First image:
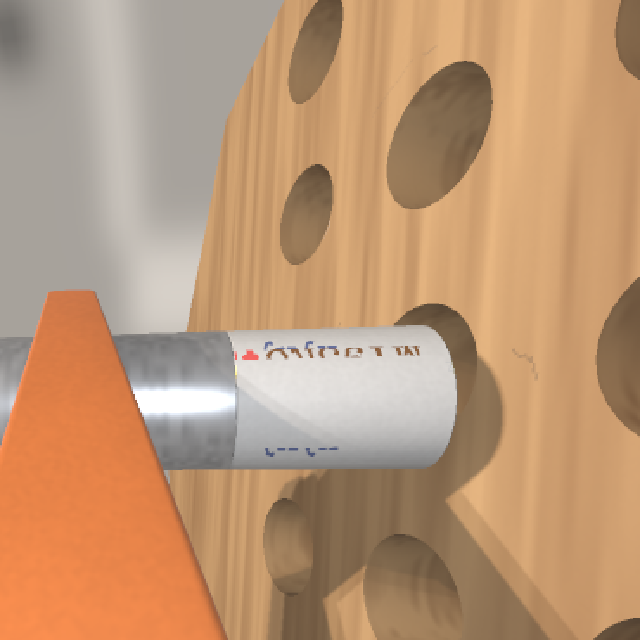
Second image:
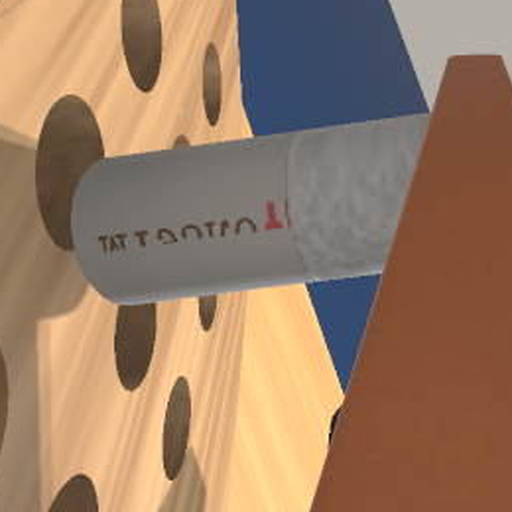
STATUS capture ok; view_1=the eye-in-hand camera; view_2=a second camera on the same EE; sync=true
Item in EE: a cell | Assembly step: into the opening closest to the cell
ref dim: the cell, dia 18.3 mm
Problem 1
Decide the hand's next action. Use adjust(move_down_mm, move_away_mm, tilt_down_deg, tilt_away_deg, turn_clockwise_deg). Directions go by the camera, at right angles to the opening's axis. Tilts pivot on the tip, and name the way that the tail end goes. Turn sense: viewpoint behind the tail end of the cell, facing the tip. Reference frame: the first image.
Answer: adjust(-3.5, 6.2, -5, -15, 0)

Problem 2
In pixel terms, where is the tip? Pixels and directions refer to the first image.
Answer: (420, 397)

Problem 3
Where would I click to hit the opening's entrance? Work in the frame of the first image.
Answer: (420, 371)

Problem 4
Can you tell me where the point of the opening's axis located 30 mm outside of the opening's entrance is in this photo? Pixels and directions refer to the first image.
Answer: (218, 356)

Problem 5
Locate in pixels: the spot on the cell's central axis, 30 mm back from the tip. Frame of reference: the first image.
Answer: (184, 401)

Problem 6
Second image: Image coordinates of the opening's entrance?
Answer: (74, 173)

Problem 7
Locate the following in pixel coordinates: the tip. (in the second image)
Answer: (121, 231)

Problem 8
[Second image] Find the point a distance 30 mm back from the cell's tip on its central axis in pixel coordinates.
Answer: (359, 199)

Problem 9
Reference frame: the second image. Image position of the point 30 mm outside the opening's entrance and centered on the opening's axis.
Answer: (332, 178)

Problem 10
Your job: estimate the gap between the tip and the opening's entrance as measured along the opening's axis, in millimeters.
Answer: 4.8 mm

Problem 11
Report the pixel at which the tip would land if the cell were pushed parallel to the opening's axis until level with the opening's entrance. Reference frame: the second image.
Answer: (78, 231)

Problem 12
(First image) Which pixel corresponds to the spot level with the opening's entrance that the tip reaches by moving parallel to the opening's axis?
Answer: (452, 399)
